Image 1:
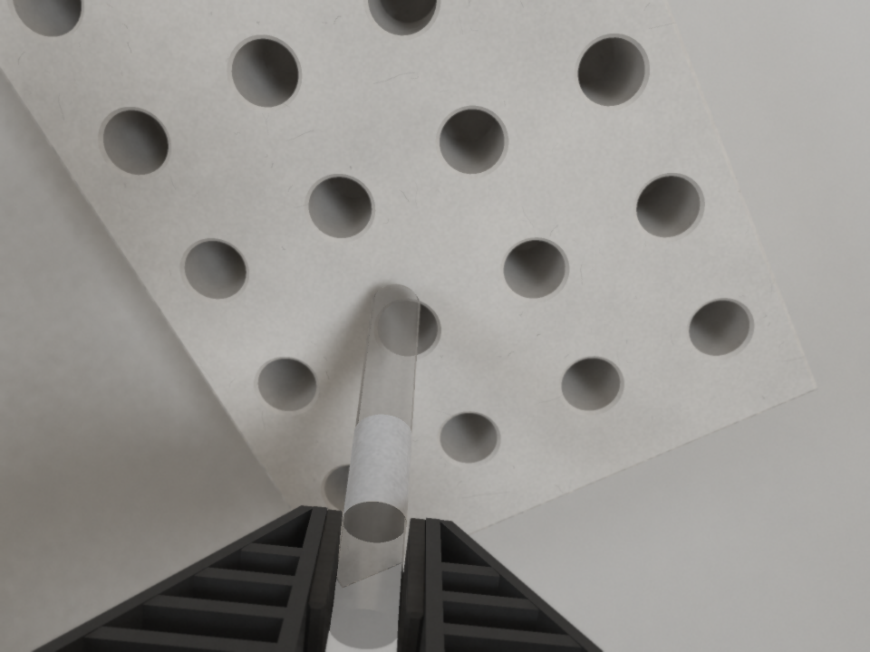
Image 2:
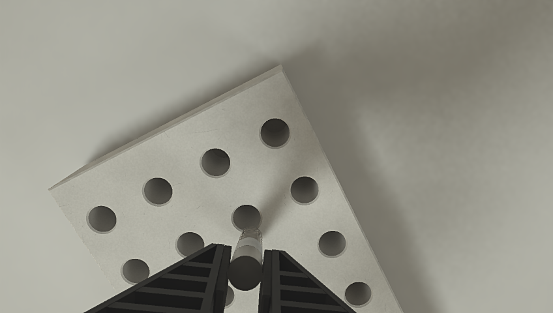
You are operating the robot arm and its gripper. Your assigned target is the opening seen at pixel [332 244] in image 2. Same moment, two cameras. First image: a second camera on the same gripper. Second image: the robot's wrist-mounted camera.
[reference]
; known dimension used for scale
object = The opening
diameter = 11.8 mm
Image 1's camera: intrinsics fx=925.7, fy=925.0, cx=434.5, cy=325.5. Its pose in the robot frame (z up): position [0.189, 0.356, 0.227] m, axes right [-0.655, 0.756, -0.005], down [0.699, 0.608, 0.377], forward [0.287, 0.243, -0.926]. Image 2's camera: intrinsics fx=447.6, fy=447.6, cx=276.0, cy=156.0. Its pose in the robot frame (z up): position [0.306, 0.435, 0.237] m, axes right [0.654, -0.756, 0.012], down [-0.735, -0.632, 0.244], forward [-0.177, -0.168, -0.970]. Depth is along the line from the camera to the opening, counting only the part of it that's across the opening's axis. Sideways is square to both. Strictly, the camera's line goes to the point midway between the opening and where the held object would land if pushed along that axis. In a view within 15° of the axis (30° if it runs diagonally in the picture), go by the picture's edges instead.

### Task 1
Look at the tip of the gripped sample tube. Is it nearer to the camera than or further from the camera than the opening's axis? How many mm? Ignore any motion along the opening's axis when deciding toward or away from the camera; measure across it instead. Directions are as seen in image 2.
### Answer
nearer, 8.6 mm
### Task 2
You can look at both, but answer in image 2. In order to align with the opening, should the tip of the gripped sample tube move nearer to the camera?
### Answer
no
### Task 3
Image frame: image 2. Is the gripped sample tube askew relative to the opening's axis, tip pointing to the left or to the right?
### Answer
left
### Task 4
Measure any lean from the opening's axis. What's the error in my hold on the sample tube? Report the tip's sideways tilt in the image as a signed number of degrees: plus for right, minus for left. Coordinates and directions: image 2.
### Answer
-3°
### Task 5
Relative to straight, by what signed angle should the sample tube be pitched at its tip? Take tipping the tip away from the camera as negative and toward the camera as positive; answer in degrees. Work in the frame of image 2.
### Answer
+17°
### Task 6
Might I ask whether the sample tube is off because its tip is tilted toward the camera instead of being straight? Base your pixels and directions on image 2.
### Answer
No
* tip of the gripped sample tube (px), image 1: (396, 301)
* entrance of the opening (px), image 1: (214, 271)
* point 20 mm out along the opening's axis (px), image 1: (188, 309)
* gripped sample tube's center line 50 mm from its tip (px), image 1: (376, 507)
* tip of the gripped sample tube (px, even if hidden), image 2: (251, 237)
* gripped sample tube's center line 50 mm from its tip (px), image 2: (247, 259)
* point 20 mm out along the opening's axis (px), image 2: (339, 266)
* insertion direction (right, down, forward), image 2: [-0.01, -0.24, 0.97]
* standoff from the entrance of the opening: 3.2 mm
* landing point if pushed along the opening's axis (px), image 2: (251, 234)
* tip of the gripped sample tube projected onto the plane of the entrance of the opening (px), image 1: (396, 295)
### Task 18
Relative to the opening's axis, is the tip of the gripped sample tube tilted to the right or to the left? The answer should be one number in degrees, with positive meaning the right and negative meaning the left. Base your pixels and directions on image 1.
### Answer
-5
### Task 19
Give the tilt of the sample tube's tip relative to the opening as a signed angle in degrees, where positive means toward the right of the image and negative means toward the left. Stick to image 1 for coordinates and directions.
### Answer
-5°
